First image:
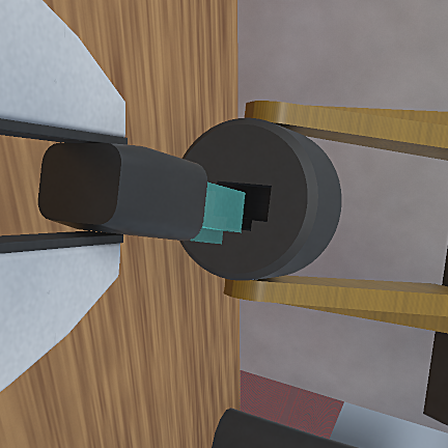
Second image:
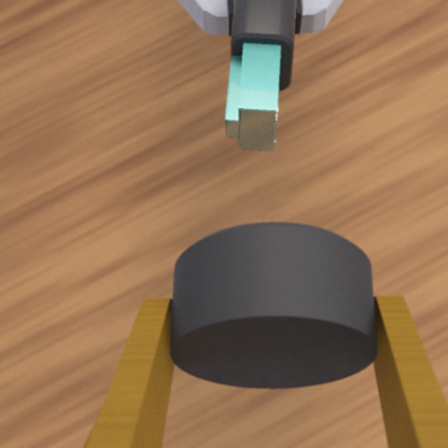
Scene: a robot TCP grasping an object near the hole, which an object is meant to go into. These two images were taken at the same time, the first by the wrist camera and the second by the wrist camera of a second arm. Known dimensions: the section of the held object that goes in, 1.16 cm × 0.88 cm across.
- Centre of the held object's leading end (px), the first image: (213, 210)
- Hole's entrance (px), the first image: (241, 201)
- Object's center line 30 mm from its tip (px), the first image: (100, 187)
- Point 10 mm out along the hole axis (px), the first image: (218, 198)
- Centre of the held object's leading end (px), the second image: (256, 131)
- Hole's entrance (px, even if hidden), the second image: (271, 262)
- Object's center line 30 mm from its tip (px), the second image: (265, 5)
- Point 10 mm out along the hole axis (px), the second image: (270, 212)
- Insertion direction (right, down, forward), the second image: [0.01, 0.90, -0.43]
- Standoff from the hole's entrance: 2.28 cm
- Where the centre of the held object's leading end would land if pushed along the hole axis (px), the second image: (257, 246)
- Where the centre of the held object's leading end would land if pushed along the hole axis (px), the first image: (267, 215)
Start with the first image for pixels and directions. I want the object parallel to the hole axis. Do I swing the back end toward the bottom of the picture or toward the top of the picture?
Down
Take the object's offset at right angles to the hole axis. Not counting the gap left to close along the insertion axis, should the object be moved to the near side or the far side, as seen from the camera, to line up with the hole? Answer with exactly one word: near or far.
far
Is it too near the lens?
Yes
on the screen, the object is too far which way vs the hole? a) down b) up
a
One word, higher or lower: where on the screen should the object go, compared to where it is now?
higher
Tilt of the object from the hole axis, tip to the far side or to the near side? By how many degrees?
Near side, 1°
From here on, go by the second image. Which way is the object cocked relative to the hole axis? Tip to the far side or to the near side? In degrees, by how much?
Near side, 1°
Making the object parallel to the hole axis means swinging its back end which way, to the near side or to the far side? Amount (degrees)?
Near side, 1°
